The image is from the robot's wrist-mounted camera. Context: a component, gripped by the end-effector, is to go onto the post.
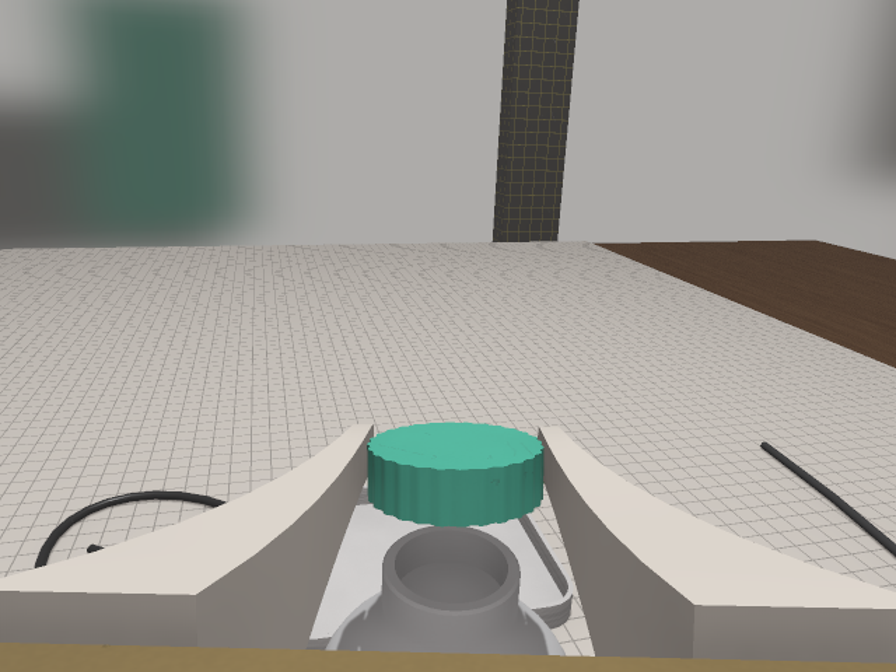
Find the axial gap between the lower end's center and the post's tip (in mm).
22.0
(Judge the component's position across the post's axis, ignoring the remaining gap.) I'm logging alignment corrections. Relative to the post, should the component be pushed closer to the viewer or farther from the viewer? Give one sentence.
It should be pushed farther from the viewer.
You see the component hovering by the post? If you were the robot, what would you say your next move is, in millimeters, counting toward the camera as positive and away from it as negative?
-1.2 mm
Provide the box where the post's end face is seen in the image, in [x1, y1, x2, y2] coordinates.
[385, 524, 517, 610]
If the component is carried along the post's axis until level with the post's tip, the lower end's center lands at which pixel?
(451, 566)
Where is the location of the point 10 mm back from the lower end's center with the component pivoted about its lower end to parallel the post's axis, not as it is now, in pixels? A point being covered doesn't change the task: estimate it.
(456, 457)
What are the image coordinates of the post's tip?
(451, 563)
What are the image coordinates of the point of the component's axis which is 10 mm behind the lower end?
(455, 454)
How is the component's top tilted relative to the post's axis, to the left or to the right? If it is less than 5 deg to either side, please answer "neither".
neither
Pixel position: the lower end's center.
(455, 493)
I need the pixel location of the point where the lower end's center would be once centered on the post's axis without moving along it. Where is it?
(454, 490)
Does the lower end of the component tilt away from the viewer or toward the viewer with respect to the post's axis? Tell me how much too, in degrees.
12 deg toward
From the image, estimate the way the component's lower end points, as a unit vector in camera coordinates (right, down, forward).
[0.00, 1.00, 0.09]
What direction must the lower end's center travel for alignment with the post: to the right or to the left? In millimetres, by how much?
0.0 mm
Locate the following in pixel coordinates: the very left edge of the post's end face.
(385, 559)
